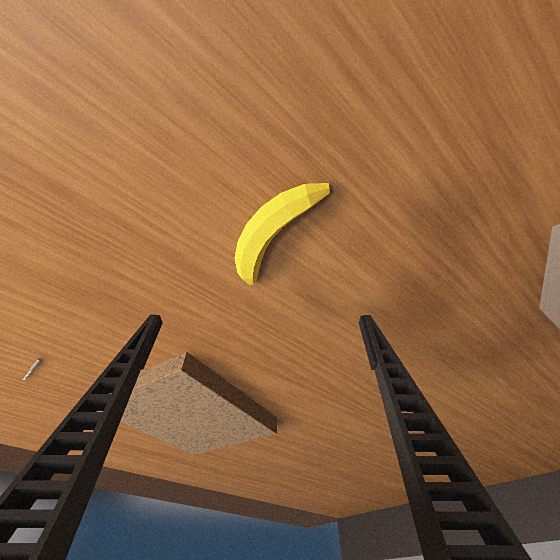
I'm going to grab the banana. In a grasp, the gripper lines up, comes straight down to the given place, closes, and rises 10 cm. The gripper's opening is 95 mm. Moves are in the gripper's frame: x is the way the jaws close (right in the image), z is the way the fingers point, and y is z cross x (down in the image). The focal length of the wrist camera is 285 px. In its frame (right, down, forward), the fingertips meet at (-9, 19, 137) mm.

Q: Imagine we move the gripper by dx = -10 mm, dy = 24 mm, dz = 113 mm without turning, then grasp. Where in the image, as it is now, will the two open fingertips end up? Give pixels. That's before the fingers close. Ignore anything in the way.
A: (201, 236) and (314, 236)

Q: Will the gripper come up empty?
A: Yes.
